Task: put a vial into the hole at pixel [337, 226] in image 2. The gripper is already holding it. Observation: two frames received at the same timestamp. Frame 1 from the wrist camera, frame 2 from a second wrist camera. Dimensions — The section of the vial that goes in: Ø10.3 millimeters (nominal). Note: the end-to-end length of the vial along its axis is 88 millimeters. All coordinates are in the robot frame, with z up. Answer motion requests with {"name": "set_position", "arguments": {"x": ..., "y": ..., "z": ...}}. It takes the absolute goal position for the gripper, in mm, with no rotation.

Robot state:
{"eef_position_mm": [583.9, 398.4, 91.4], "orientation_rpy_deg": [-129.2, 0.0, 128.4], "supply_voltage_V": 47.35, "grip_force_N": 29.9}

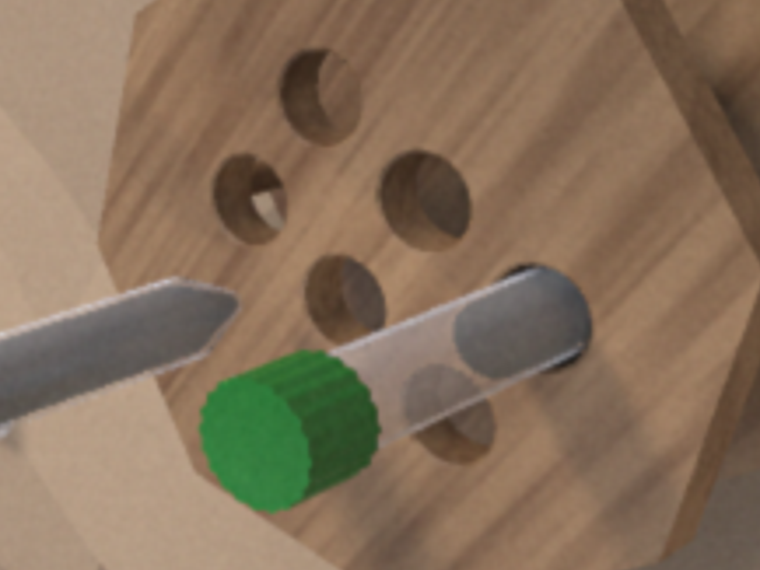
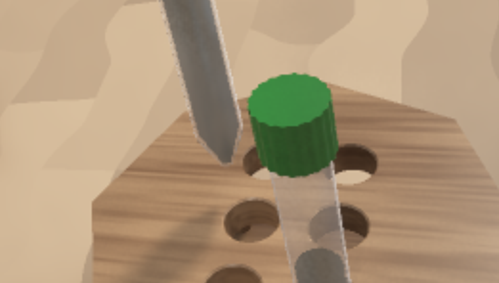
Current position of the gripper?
[583.9, 398.4, 91.4]
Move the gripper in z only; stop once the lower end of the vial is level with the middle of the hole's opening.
{"name": "set_position", "arguments": {"x": 583.9, "y": 398.4, "z": 83.1}}
